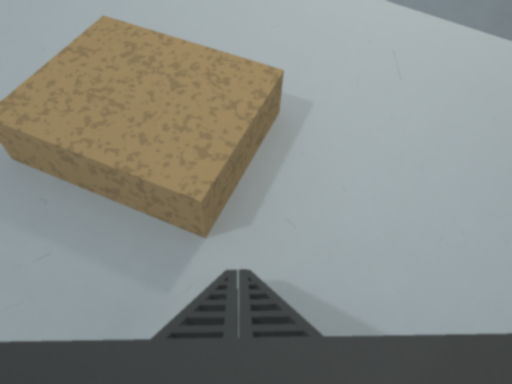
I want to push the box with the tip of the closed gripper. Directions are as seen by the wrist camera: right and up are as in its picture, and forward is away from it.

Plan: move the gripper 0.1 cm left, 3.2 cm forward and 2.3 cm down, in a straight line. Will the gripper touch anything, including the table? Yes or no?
Yes

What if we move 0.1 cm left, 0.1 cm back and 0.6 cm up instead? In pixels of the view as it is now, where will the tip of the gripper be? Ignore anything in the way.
[234, 271]

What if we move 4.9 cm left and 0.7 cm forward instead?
[117, 282]

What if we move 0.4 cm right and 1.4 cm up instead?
[249, 249]

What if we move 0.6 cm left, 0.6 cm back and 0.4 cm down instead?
[219, 301]

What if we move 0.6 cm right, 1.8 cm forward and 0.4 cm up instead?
[253, 268]

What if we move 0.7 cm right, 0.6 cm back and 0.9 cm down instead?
[256, 315]
